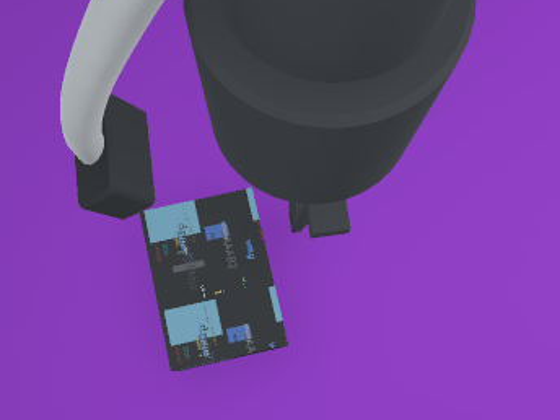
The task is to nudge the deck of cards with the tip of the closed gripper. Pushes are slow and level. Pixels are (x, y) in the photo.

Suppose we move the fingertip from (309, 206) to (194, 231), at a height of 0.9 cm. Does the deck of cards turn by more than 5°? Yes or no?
Yes

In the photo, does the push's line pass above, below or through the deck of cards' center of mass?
Above it

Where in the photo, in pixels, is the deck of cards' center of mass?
(214, 280)

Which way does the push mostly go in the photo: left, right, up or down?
left
